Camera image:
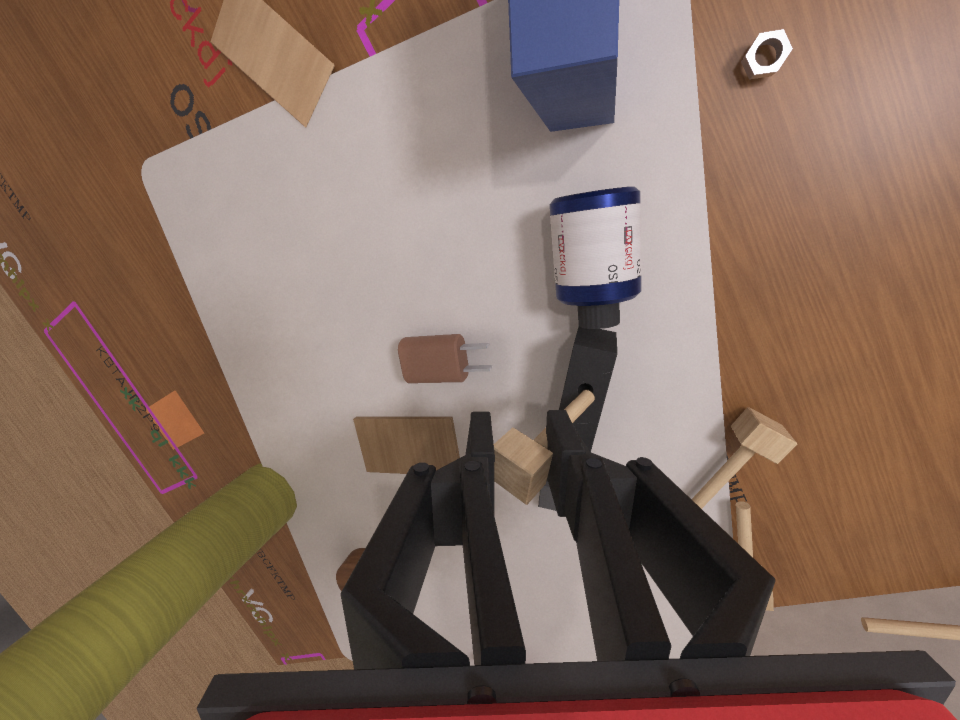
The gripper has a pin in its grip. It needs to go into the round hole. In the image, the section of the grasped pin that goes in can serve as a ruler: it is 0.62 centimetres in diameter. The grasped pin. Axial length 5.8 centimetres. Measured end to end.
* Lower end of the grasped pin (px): (588, 396)
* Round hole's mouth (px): (585, 390)
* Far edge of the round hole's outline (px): (584, 397)
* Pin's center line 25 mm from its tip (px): (558, 426)
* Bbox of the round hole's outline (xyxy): [577, 383, 593, 397]
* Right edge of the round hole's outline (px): (593, 391)
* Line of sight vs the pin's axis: 43°
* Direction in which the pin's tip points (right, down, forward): [0.65, -0.44, 0.62]
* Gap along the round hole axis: 1.6 mm
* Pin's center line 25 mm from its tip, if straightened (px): (584, 422)
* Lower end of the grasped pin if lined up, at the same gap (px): (585, 391)
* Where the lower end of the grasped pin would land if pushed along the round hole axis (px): (588, 394)
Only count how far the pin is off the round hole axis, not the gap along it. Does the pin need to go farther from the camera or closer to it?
Closer to the camera, by 2.1 mm.
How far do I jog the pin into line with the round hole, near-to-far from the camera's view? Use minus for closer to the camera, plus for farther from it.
-2.1 mm
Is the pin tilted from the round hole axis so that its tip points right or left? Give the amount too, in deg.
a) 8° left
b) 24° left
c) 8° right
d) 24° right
d
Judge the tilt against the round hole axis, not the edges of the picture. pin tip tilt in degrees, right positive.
24
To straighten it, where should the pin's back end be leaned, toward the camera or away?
It should be leaned toward the camera.
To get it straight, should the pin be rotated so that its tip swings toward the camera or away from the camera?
Away from the camera
